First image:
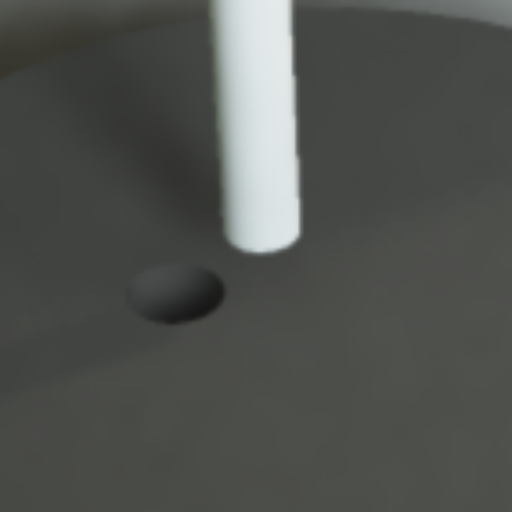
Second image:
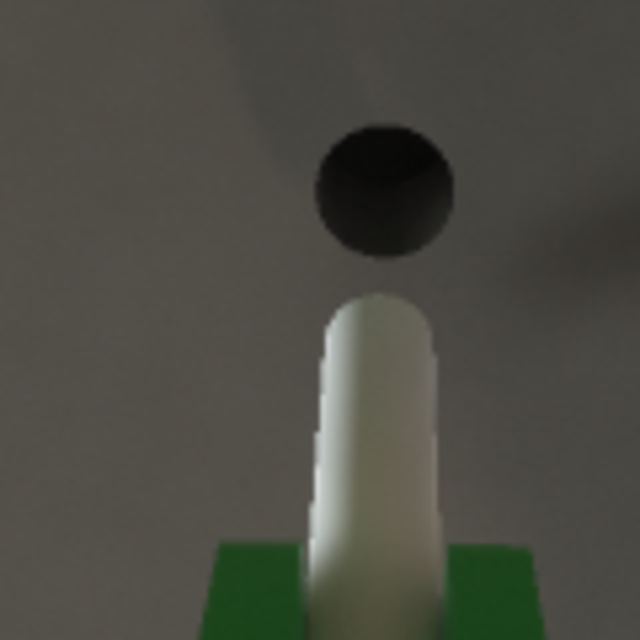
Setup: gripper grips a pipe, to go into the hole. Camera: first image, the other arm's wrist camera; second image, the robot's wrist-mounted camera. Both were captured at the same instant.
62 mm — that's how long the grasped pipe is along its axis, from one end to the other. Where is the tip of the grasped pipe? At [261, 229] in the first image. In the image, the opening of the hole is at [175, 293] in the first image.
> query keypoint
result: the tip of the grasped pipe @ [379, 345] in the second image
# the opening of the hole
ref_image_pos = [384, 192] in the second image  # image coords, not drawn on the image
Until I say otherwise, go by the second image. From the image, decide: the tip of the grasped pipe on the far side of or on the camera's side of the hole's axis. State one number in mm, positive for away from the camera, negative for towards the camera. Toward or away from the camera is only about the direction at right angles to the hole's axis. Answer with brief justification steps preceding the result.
The second image: leading end at [379, 345], hole at [384, 192]
The first image: leading end at [261, 229], hole at [175, 293]
Let g be the gap along the axis, d the offset away from the second image's camera, and s the offset to the right in the second image
s ≈ -0.2 mm
In the second image it looks 9.2 mm out along the axis: 0.29 g + 0.96 d = 9.2
In the first image it looks 5.0 mm out along the axis: 0.8 g + 0.03 d + 0.6 s = 5.0
Solving: g = 6.1 mm, d = 7.7 mm
So: 7.7
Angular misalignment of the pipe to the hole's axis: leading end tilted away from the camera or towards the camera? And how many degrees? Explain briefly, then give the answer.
Leading end at [379, 345]
30 mm back along its center line: [374, 557]
If it were straight, that would be at [375, 554]
The difference has a component of 3.3 px away from the camera
At about 18.18 px/mm, that's 3.3 / 18.18 = 0.2 mm
Its tail end leans asin(0.2 / 30) = 0° that way
So: 0°
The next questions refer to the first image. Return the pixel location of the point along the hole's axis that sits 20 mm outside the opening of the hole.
[159, 102]
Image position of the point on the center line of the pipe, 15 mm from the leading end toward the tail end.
[253, 83]
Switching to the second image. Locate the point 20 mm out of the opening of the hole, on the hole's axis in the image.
[383, 300]
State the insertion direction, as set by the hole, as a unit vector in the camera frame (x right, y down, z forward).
[-0.01, -0.38, 0.93]
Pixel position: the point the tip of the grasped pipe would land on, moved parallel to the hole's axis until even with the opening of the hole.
[379, 311]
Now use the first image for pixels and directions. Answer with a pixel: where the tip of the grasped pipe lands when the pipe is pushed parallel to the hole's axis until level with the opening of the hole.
[265, 285]
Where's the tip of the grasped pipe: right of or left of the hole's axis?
Right
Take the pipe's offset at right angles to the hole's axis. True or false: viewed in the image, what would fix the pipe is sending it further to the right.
False
